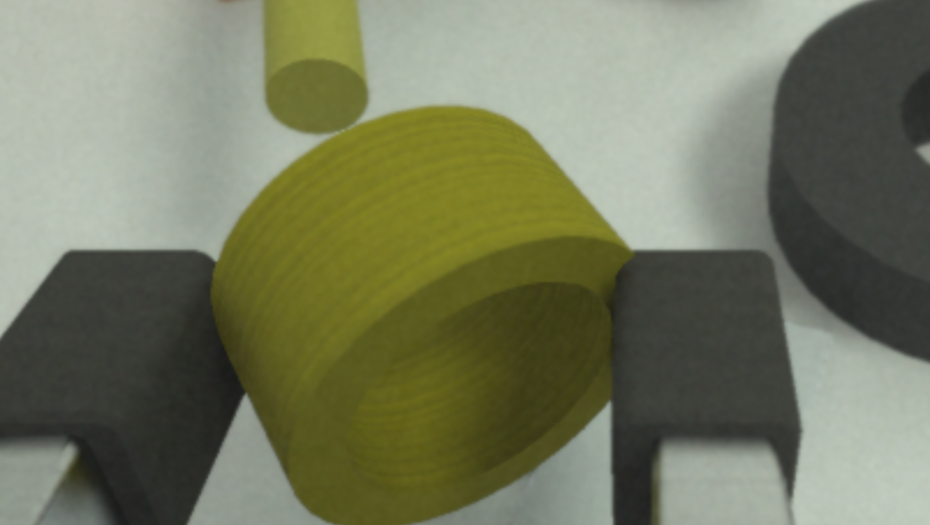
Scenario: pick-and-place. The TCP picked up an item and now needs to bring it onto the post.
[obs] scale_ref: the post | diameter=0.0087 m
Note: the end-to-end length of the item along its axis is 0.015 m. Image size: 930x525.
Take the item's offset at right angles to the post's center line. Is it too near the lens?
No
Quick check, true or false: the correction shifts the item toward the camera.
True
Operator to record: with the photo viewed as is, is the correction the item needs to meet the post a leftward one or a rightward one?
Leftward
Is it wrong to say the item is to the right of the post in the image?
No
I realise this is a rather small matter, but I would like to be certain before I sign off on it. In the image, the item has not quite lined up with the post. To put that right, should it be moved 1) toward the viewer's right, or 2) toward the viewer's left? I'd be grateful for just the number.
2
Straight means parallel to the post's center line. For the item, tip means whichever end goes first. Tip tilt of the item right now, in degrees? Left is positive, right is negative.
+19°
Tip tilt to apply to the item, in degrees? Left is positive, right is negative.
-19°
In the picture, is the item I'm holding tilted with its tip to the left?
Yes
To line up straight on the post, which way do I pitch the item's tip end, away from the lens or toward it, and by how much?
Toward the lens, 4°
